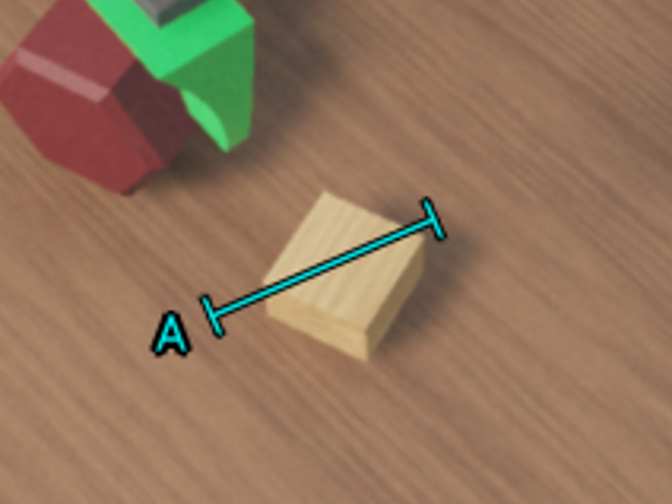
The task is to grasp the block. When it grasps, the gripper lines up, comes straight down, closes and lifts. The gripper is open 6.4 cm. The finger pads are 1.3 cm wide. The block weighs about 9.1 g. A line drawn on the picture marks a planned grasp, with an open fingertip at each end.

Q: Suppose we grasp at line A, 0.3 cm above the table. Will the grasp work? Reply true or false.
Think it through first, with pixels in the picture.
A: Open fingertips: (212, 315) and (433, 219)
Way in: clear.
The fingers overlap it by 1.4 cm from their tips.
Width at the pads: 3.8 cm
Once gripped, the pads press on it about 10° from head-on.
Weight: about 9.1 g
Center of mass: (345, 276), 0.8 cm horizontally from the middle of where it's gripped
The pads can hold that.
Answer: true
